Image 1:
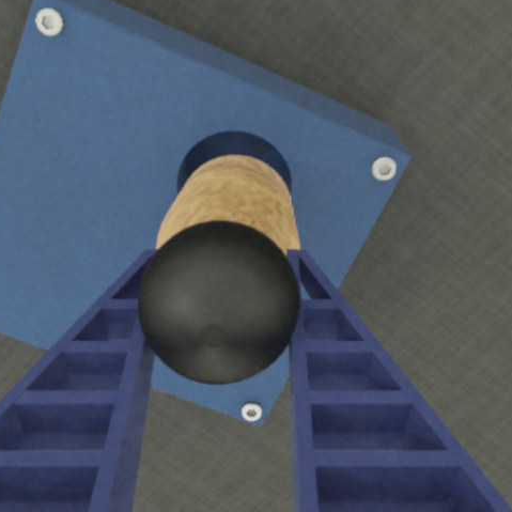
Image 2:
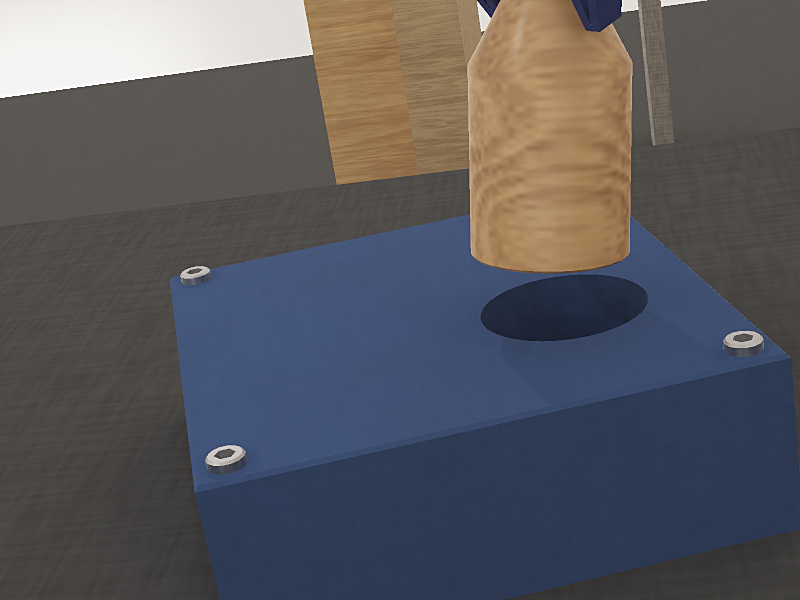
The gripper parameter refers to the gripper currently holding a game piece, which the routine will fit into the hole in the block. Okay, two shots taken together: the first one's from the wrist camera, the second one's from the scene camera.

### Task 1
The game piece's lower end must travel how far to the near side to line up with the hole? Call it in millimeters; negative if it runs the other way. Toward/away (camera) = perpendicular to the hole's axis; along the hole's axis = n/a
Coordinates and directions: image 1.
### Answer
2.0
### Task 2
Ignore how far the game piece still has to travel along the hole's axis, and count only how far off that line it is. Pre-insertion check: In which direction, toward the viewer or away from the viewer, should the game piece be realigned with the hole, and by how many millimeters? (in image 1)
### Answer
Toward the viewer, 2.0 mm
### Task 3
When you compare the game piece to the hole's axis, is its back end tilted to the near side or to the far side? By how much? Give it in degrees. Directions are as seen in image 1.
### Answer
Near side, 9°
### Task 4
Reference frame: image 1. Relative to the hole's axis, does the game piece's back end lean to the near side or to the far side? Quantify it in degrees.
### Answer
Near side, 9°
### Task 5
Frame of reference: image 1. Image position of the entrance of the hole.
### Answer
(234,186)
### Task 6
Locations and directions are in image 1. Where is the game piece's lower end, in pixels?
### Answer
(235,210)
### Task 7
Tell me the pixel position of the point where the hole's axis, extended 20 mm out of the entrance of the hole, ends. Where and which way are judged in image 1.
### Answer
(230,217)
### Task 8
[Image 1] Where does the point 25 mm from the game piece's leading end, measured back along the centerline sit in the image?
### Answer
(230,239)
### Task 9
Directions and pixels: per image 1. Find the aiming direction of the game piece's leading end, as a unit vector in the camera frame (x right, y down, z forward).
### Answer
[0.00, -0.21, 0.98]
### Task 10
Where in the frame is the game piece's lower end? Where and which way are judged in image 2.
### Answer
(549,253)
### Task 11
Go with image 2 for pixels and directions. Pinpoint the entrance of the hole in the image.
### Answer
(563,306)
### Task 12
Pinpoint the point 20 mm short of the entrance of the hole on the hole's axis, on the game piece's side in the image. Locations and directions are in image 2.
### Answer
(550,199)
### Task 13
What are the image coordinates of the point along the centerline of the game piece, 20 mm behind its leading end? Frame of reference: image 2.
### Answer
(549,139)
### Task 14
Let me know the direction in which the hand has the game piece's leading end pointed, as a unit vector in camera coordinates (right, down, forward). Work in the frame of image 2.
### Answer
[0.03, 0.96, 0.29]
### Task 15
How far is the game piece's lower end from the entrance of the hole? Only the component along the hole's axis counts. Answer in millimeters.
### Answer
11.0 mm
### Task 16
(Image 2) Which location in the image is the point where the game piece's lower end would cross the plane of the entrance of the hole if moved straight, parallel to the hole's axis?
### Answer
(557,311)
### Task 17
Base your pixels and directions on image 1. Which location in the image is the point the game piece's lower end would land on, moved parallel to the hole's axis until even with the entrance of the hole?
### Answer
(237,194)
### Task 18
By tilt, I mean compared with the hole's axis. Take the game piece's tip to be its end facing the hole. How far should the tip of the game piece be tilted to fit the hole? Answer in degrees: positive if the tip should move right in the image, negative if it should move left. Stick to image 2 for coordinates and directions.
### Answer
+7°
